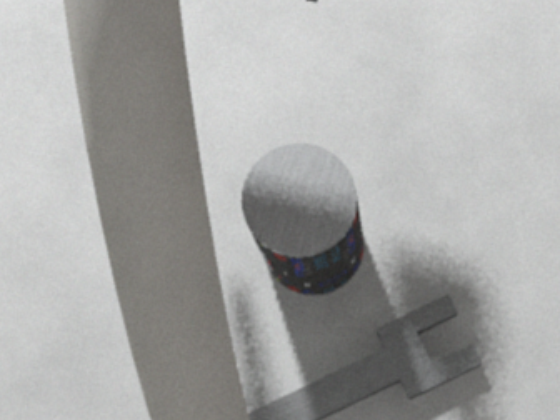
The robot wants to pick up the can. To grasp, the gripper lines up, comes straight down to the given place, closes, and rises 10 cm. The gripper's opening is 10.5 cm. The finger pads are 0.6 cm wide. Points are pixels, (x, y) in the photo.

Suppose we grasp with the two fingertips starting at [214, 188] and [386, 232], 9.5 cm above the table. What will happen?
It's held firmly, and lifts cleanly.
